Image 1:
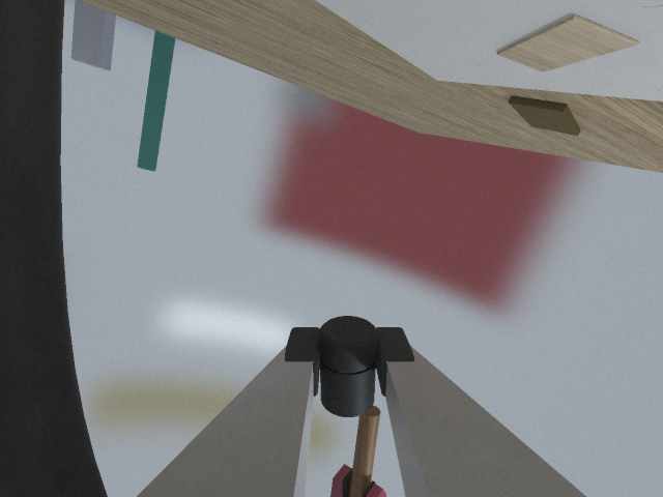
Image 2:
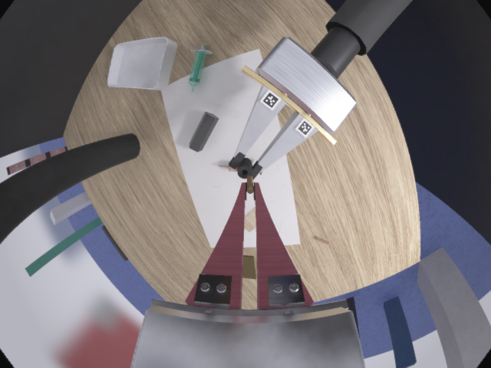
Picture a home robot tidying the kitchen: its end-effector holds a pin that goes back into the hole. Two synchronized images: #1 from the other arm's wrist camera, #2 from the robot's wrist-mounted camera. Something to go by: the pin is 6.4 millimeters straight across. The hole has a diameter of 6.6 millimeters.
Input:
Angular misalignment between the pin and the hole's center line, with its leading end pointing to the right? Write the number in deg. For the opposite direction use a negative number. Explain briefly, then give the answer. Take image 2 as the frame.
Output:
Leading end at (249, 178)
30 mm back along its center line: (250, 188)
If it were straight, that would be at (249, 193)
The difference has a component of 0.4 px to the right
At about 1.04 px/mm, that's 0.4 / 1.04 = 0.4 mm
Its tail end leans asin(0.4 / 30) = 1° that way, so its leading end points to the left
Final answer: -1

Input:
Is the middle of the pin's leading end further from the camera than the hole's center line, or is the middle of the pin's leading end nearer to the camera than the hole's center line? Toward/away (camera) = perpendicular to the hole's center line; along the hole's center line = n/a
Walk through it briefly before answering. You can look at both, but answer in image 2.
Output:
Image 2: leading end at (249, 178), hole at (244, 172)
Image 1: leading end at (370, 410), hole at (347, 397)
Let g be the gap along the axis, d the offset away from image 2's camera, and s the offset to the right in image 2
s ≈ 5.8 mm
In image 2 it looks 6.1 mm out along the axis: 0.47 g + 0.88 d - 0.03 s = 6.1
In image 1 it looks 3.7 mm out along the axis: 0.76 g - 0.55 d + 0.35 s = 3.7
Solving: g = 5.3 mm, d = 4.3 mm
Final answer: further

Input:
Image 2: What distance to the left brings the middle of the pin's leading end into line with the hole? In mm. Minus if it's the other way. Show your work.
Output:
Leading end at (249, 178), hole at (244, 172)
Gap along the axis ≈ 5.3 mm
Pushed straight in, it lands at (249, 176)
Its miss has a component of 5.2 px to the right
Scale that way ≈ 0.89 px/mm
Offset = 5.2 / 0.89 = 5.8 mm
Final answer: 5.8

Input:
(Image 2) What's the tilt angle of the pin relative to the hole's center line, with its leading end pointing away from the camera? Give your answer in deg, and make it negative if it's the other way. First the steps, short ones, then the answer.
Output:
Leading end at (249, 178)
30 mm back along its center line: (250, 188)
If it were straight, that would be at (249, 193)
The difference has a component of 5.3 px nearer to the camera
At about 0.86 px/mm, that's 5.3 / 0.86 = 6.2 mm
Its tail end leans asin(6.2 / 30) = 12° that way, so its leading end points further from the camera
Final answer: 12
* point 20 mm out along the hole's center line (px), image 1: (346, 446)
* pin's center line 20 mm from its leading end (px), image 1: (362, 467)
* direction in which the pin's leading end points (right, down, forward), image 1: [0.11, -0.98, -0.15]
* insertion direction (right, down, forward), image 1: [0.00, -0.95, -0.32]
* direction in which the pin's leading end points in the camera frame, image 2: [0.01, -0.34, 0.94]
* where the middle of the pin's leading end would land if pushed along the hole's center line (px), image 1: (370, 396)

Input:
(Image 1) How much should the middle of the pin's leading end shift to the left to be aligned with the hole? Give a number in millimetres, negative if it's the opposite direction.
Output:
7.2
